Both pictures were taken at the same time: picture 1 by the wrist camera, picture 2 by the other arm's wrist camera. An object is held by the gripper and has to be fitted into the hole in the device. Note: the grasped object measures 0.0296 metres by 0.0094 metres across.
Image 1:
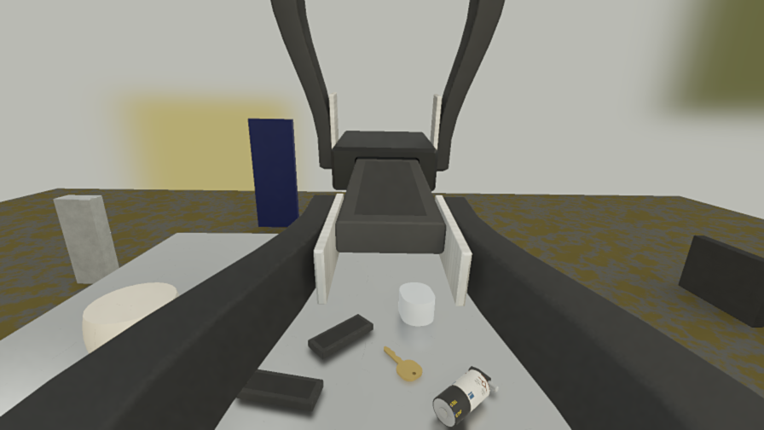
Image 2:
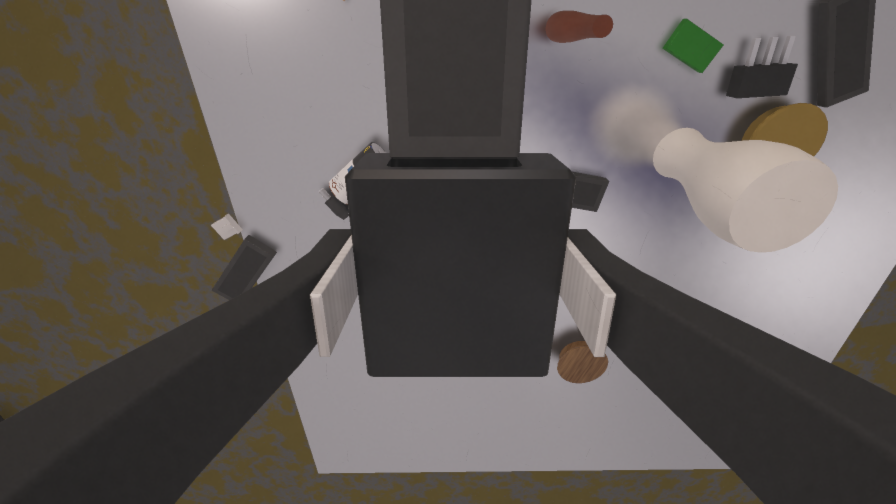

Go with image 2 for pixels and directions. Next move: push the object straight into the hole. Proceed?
Yes. It's lined up and straight, so slide it straight in.
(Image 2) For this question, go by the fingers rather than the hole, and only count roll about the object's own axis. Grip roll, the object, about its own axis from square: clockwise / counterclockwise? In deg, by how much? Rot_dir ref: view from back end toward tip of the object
0 degrees
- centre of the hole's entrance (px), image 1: (386, 168)
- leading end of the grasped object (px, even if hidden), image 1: (387, 169)
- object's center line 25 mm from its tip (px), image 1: (387, 184)
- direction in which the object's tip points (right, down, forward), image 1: [0.00, -0.38, 0.93]
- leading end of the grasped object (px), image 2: (454, 155)
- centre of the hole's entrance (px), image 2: (454, 161)
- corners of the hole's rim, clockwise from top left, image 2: (391, 157), (516, 157), (523, 167), (385, 167)
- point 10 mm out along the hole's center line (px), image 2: (454, 117)
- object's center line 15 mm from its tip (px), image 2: (454, 86)
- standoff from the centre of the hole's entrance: 1.5 mm
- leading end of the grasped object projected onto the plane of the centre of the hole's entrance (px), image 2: (454, 161)
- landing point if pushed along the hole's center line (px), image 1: (386, 168)
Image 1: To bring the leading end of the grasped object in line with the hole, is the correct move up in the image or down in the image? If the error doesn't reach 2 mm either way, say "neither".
neither
